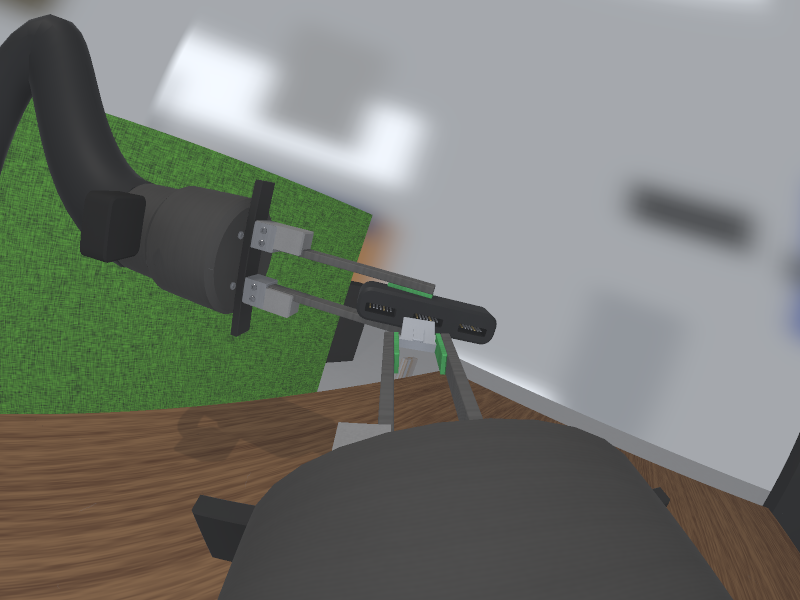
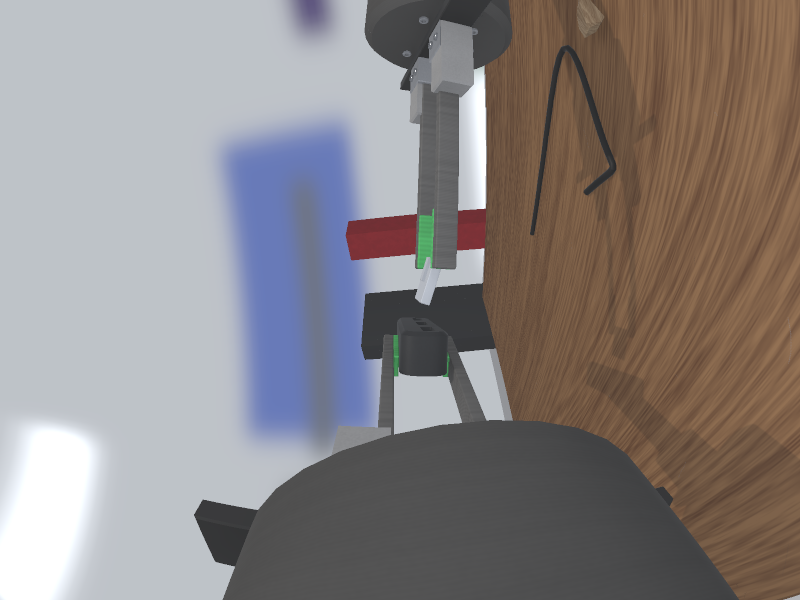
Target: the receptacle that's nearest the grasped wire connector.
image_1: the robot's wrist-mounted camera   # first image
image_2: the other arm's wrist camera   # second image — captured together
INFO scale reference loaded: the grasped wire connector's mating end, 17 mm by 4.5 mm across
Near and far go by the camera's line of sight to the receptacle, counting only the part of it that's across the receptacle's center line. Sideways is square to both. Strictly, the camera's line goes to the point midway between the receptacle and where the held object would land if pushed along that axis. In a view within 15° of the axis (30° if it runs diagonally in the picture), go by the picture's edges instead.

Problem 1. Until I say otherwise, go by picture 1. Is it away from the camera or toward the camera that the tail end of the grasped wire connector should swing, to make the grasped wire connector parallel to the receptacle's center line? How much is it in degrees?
toward, 10°

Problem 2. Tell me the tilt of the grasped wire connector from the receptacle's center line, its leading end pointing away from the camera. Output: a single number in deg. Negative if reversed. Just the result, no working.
-10

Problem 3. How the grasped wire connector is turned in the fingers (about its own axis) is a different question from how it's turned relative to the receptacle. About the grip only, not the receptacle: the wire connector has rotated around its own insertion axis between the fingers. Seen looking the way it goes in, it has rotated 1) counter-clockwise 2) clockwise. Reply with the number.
2

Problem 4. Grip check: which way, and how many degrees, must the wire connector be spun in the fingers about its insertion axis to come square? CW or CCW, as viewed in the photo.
CCW 6°

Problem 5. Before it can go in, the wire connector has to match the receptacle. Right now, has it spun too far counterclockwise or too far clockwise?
counterclockwise

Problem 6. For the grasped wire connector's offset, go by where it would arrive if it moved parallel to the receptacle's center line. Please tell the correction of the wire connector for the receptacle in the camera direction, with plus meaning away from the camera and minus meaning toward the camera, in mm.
+4.9 mm

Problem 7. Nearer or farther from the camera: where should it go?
farther

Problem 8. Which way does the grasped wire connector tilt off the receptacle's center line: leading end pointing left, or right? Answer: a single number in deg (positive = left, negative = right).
-13

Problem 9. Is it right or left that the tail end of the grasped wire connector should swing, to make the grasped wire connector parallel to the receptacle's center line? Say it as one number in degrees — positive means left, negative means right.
-13
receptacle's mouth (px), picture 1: (427, 320)
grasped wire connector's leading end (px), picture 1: (418, 322)
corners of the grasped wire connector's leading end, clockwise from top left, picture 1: (403, 316), (435, 321), (433, 328), (402, 323)
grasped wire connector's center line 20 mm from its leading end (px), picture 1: (417, 344)
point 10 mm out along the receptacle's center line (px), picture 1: (430, 326)
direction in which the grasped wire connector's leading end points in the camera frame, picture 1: [0.10, -0.47, 0.88]
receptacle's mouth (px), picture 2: (421, 323)
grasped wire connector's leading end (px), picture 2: (421, 301)
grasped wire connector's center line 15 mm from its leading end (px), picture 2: (431, 271)
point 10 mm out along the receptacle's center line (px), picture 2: (422, 303)
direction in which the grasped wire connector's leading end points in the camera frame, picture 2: [-0.30, 0.95, 0.08]
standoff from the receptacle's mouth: 10.9 mm
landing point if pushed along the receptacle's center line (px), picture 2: (421, 324)
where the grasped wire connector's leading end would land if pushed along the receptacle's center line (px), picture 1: (416, 316)
